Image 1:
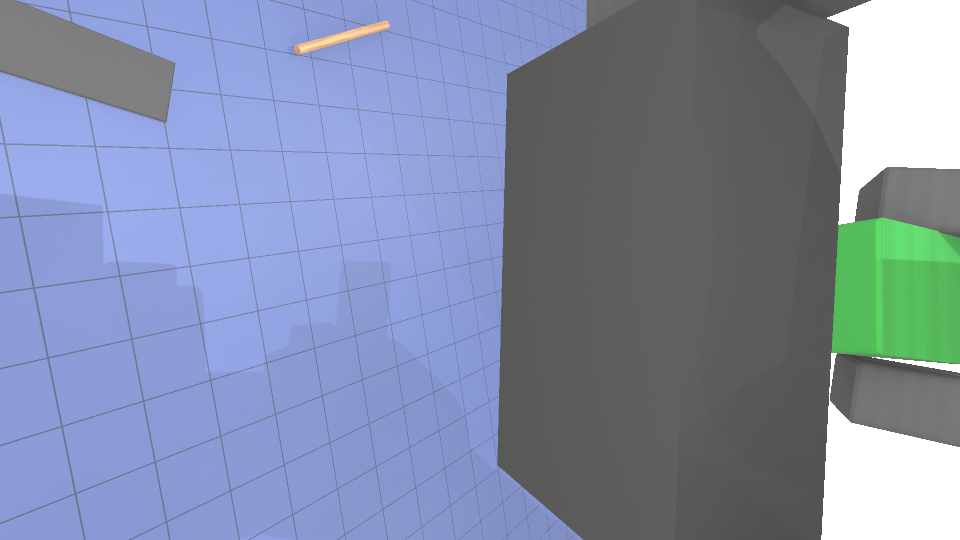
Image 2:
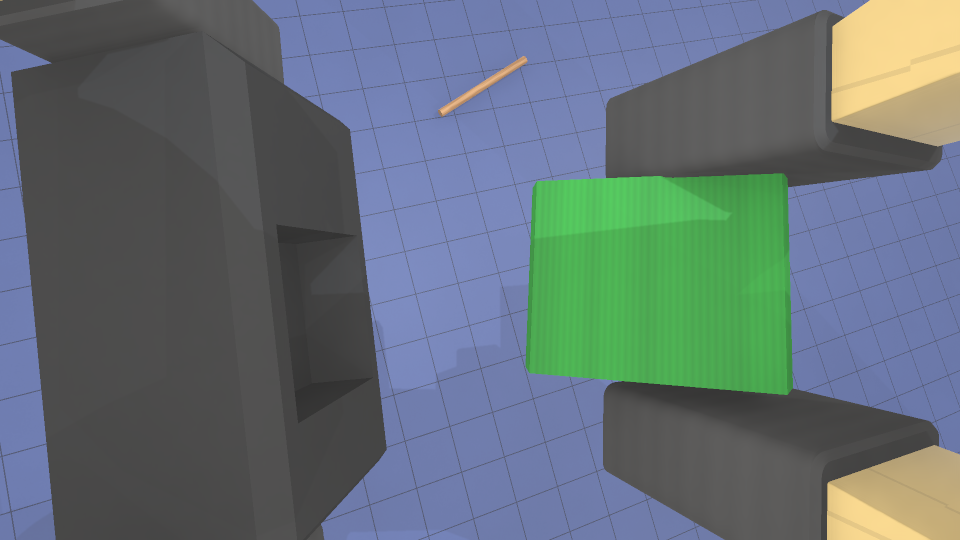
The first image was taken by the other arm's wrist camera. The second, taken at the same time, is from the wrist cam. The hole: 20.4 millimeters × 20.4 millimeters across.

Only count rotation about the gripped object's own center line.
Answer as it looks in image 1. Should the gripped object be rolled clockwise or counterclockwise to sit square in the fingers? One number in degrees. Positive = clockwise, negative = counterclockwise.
8
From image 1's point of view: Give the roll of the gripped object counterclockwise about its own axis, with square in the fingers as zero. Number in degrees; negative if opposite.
8
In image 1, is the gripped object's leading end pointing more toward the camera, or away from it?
Toward
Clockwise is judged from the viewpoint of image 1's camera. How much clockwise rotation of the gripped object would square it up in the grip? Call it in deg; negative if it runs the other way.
8
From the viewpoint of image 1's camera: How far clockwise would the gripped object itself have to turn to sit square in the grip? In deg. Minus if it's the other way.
8
